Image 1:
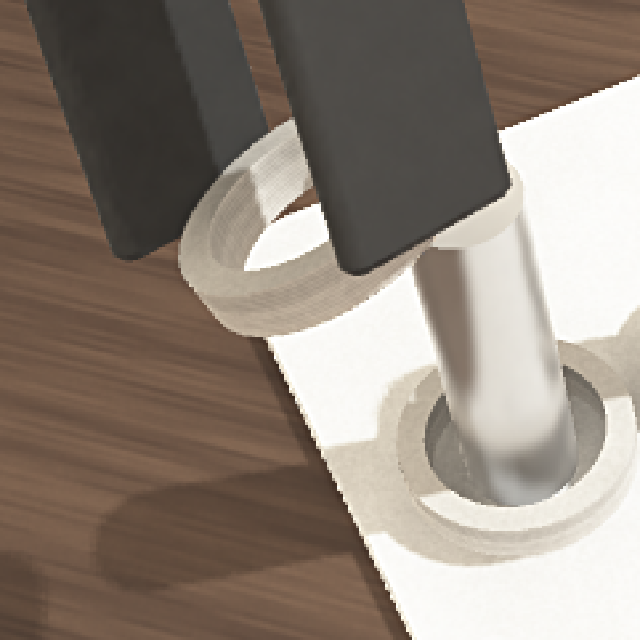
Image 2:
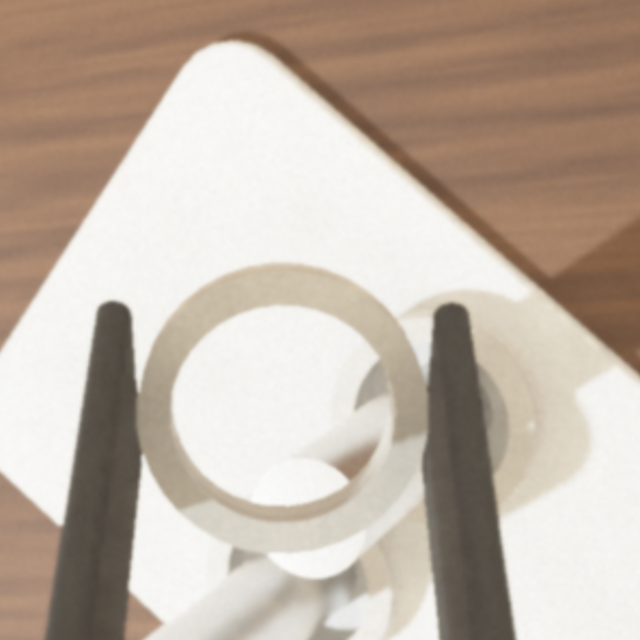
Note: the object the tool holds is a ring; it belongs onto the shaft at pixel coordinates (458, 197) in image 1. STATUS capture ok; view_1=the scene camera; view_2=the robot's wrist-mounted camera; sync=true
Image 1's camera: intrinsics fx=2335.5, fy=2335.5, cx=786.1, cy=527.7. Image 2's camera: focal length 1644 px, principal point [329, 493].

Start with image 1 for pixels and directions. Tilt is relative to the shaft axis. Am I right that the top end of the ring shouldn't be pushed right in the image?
No
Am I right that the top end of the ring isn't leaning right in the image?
Yes
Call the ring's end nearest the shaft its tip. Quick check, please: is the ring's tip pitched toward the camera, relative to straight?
Yes
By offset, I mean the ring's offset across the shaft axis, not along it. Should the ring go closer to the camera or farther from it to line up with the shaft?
Farther
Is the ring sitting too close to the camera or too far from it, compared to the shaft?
Too close
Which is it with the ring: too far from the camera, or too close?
Too close to the camera, 11.2 mm.
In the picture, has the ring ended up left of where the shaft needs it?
Yes
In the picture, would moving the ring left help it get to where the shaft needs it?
No
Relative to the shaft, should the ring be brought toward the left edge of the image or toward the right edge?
It should be brought toward the right edge.
